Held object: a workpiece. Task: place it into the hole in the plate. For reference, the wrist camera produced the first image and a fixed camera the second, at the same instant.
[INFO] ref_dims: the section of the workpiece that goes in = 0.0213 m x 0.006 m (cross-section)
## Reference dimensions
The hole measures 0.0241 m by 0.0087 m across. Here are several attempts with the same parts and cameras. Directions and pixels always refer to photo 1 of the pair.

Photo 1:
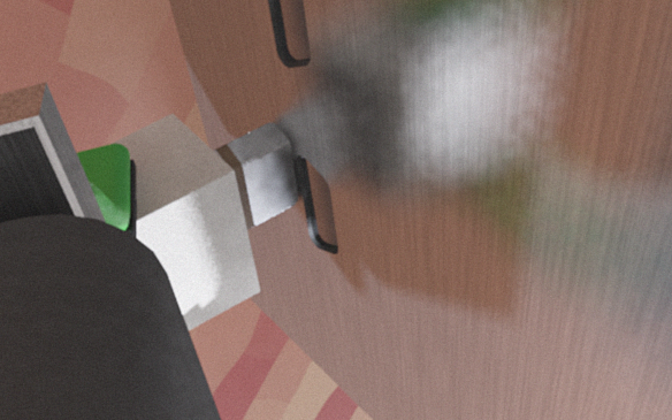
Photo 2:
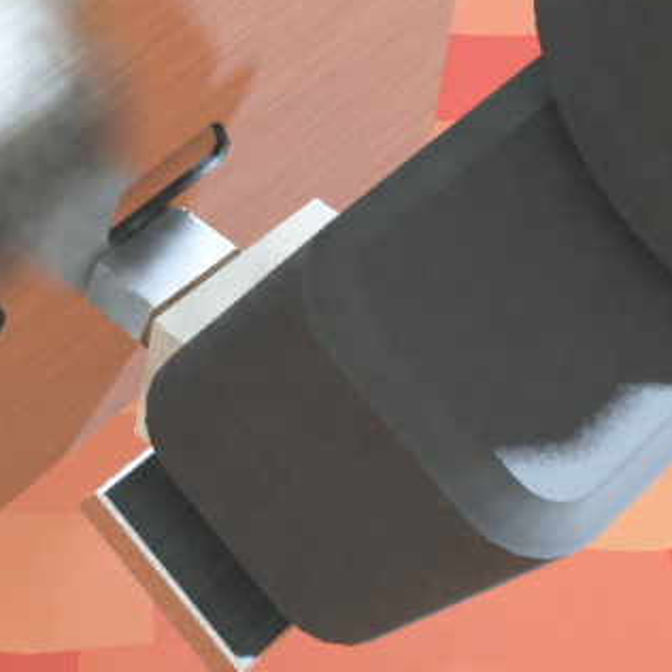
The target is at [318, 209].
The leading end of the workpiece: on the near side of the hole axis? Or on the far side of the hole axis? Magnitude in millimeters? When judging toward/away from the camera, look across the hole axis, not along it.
far side, 1 mm

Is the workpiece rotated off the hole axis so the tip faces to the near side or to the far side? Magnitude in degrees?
near side, 2°

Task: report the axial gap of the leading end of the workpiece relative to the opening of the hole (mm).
0 mm

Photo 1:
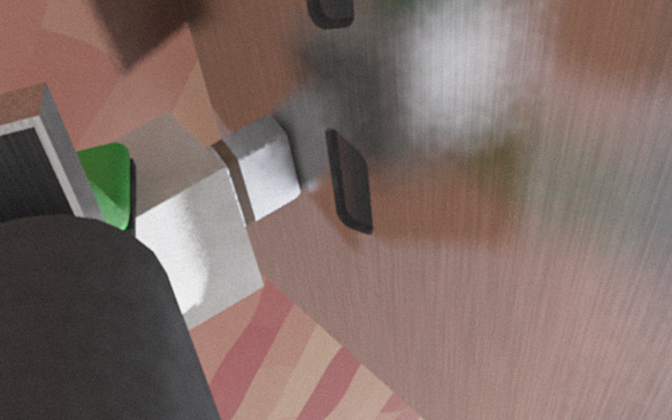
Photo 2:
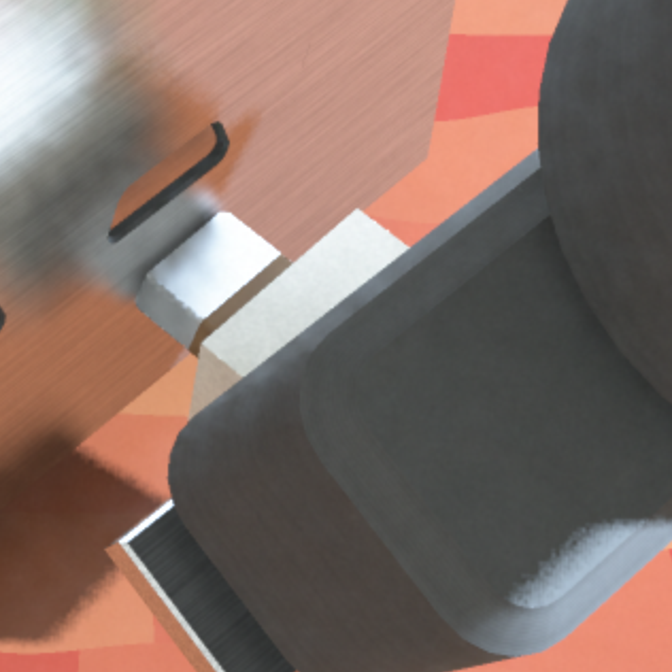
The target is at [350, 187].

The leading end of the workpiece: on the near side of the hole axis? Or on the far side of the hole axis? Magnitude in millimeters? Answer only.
far side, 14 mm

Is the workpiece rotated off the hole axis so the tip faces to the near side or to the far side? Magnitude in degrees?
near side, 4°

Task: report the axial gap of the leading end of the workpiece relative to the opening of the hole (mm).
0 mm

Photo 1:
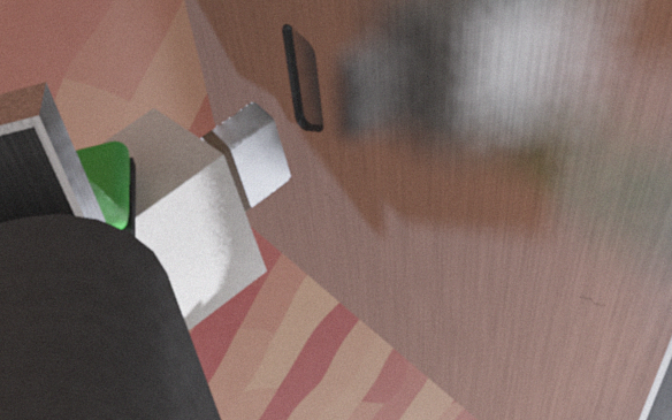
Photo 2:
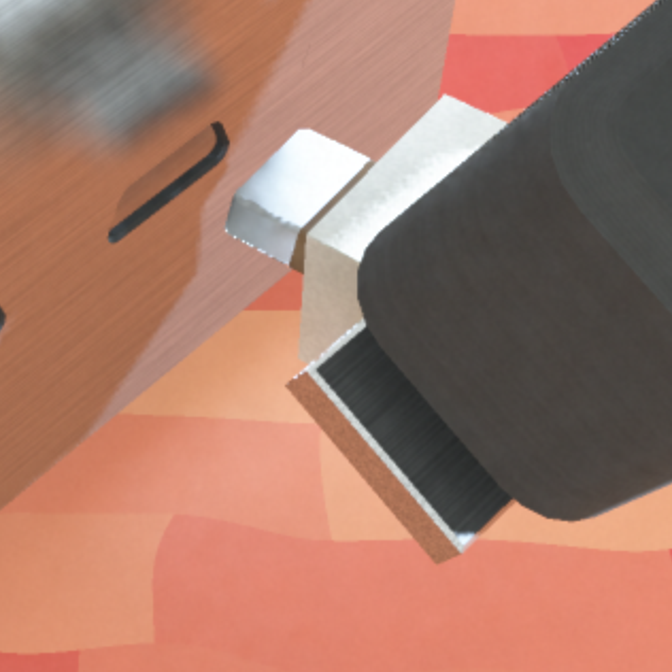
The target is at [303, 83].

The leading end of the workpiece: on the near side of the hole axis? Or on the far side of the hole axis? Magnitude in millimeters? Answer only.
far side, 6 mm

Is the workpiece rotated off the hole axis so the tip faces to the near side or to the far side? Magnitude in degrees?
near side, 2°

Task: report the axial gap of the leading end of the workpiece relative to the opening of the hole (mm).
10 mm
